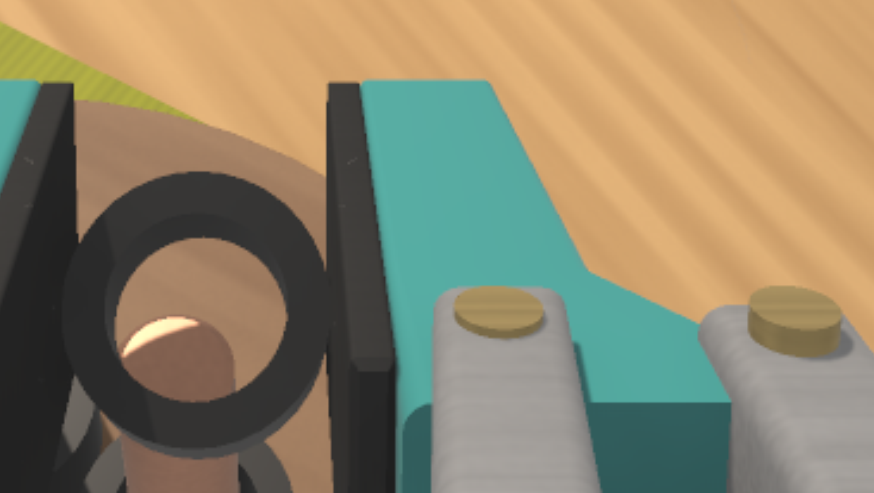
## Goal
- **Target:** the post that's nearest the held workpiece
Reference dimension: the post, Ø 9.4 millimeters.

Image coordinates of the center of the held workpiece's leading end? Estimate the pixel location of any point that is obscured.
[201, 324]
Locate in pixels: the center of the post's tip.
[173, 364]
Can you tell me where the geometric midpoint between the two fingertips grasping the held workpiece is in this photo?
[202, 215]
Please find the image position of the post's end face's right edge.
[225, 359]
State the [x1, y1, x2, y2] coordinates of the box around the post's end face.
[121, 318, 225, 413]
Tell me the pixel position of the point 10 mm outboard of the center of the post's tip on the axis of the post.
[167, 294]
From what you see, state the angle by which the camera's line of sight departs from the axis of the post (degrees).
29
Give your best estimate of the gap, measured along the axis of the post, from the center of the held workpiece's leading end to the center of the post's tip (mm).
3.5
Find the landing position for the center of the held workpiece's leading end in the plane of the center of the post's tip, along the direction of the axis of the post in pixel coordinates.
[202, 348]
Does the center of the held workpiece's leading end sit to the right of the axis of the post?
yes
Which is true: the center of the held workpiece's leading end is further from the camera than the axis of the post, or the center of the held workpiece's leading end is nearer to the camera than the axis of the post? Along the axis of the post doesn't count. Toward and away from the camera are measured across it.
further
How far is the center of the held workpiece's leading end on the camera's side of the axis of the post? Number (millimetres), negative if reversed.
-1.1
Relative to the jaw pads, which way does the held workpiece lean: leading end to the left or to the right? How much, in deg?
0 deg
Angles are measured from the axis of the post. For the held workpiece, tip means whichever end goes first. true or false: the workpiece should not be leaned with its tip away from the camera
true
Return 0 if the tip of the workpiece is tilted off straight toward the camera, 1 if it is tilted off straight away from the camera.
1
